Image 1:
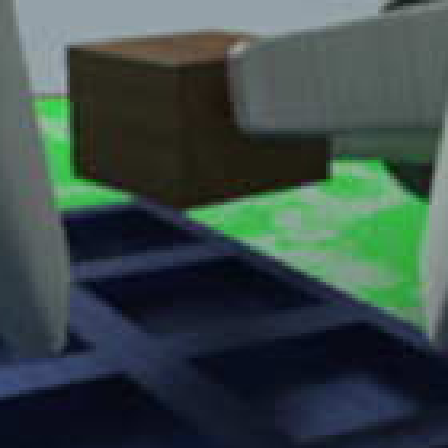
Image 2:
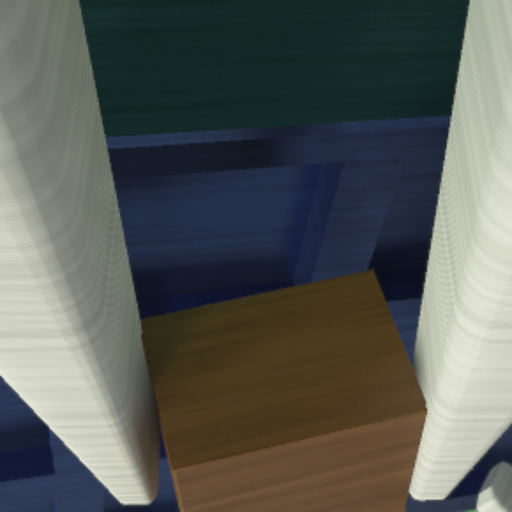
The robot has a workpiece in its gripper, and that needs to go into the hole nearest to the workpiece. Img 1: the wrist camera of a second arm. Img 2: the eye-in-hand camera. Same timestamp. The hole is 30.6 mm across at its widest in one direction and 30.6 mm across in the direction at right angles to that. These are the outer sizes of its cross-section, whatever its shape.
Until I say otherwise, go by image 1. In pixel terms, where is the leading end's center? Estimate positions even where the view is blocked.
x=199, y=180
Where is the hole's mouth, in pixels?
x=198, y=292
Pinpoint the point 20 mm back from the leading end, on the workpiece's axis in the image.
x=197, y=48
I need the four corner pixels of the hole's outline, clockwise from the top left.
x=72, y=281, x=235, y=254, x=332, y=303, x=153, y=339
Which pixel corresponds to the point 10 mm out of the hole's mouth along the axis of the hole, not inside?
x=197, y=231
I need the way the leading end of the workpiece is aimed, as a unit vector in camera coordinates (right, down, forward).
[0.01, 0.96, 0.29]
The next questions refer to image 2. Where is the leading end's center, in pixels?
x=259, y=361
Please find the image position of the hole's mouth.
x=217, y=253
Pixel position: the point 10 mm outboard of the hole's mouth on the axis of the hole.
x=234, y=309
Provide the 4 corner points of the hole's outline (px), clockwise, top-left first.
x=107, y=179, x=344, y=161, x=302, y=311, x=105, y=333
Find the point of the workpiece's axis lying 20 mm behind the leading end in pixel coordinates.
x=300, y=495
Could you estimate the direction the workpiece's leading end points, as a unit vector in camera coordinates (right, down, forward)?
[-0.25, -0.83, 0.49]
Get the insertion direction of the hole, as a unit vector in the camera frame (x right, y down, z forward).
[-0.25, -0.83, 0.49]
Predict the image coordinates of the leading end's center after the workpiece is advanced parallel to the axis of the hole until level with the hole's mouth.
x=225, y=253
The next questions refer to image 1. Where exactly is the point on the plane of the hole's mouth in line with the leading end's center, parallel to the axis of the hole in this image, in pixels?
x=201, y=294
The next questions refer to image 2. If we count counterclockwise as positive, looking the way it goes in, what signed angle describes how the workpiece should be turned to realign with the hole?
-10°
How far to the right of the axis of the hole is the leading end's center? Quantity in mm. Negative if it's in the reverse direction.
1
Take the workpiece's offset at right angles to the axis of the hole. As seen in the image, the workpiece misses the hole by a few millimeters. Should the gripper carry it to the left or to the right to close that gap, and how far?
To the left, 1 mm
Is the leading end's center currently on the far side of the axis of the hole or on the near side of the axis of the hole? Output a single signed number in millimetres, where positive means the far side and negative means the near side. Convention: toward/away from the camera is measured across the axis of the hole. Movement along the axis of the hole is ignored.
1
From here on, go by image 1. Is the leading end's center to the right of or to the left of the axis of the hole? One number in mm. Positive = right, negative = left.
0
